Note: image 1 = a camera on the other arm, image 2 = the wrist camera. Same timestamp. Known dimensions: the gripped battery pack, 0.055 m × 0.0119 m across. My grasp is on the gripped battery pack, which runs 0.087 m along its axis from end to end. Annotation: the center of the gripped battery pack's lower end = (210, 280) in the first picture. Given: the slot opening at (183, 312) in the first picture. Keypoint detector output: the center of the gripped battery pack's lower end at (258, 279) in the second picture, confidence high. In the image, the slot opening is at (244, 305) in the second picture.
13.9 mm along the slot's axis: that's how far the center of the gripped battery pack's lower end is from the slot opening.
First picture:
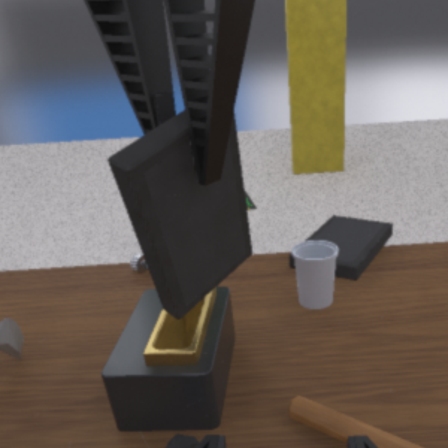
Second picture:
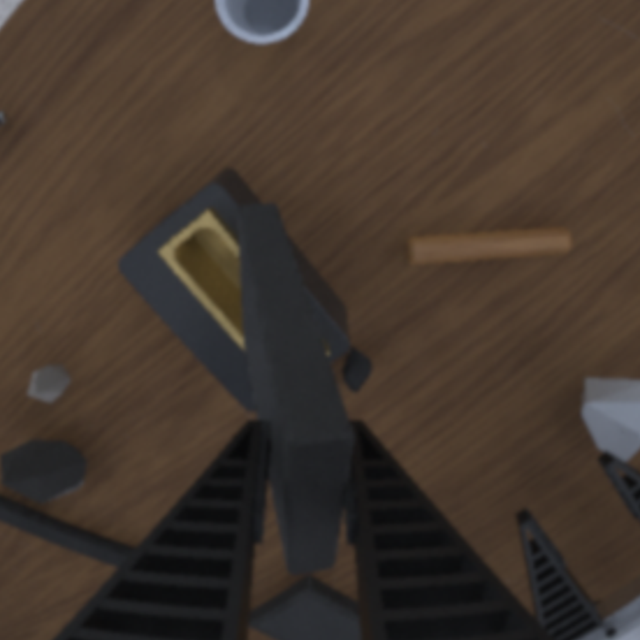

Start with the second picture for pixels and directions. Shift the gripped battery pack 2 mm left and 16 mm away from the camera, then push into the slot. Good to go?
Not yet. Swing the gripped battery pack's back end 17° left and 11° toward the camera, pivoting on its tip. Turn it 38° counterclockwise, as seen from its back end. Then make that move, and push it straight in.
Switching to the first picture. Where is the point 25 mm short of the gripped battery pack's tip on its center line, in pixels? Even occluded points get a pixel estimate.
(201, 245)
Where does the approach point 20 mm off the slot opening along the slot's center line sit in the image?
(177, 278)
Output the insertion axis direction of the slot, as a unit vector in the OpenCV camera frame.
[0.05, 0.86, 0.50]
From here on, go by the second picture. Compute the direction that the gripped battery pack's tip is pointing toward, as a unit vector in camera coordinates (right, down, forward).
[-0.19, -0.55, 0.81]
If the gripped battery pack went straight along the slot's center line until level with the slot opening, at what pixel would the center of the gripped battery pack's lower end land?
(263, 265)
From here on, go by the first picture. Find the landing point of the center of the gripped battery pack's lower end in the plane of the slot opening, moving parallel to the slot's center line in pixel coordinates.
(213, 304)
